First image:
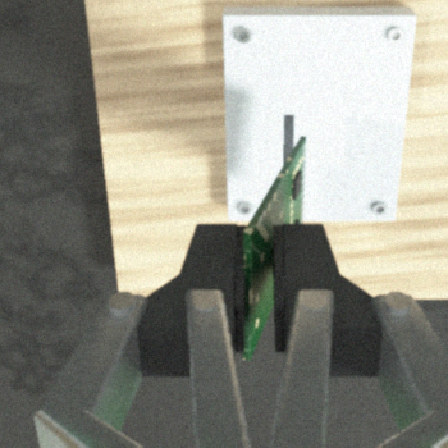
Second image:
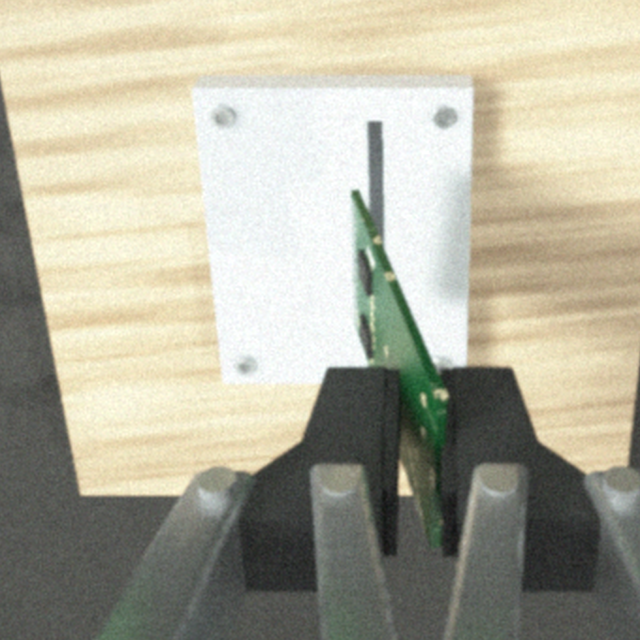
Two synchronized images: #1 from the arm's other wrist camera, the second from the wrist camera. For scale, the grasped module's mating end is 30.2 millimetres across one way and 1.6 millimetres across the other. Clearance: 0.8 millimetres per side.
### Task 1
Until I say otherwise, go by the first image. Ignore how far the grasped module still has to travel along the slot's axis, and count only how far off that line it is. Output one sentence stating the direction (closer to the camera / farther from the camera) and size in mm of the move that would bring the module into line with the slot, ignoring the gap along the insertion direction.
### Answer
Move it 3.2 mm farther from the camera.
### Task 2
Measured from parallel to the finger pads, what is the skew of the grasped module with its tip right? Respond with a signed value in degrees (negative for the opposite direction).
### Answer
+16
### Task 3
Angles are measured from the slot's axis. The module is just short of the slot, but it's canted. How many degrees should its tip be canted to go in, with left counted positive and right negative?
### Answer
+16°
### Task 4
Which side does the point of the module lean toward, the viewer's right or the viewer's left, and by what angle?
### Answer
The viewer's right, 16°
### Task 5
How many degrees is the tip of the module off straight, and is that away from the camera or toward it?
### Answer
9°, away from the camera
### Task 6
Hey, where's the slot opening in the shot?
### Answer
[288, 161]
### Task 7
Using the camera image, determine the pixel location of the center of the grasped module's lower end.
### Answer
[302, 186]
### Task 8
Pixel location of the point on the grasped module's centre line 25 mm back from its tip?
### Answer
[278, 233]
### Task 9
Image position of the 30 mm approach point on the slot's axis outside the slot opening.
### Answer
[293, 222]
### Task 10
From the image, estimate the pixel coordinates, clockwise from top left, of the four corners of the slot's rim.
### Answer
[283, 114], [294, 114], [292, 204], [282, 204]
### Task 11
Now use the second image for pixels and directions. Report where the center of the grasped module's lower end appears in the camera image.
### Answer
[355, 258]
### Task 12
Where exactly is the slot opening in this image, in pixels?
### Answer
[376, 194]
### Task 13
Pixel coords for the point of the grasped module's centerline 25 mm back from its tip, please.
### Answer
[391, 351]
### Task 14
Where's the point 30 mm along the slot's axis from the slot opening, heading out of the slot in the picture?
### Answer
[368, 274]
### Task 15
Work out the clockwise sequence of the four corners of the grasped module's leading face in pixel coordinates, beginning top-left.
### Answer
[349, 189], [358, 187], [361, 320], [353, 322]
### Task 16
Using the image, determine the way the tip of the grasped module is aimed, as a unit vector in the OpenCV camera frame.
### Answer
[-0.28, -0.49, 0.83]
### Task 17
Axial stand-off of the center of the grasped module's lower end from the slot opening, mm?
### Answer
18.7 mm
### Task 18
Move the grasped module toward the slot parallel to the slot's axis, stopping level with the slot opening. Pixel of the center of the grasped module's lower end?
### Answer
[361, 209]
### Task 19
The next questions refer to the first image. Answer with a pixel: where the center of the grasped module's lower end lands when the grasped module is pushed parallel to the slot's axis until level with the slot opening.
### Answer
[298, 151]
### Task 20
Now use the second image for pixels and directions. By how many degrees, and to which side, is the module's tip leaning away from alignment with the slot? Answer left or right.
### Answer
17 degrees, left
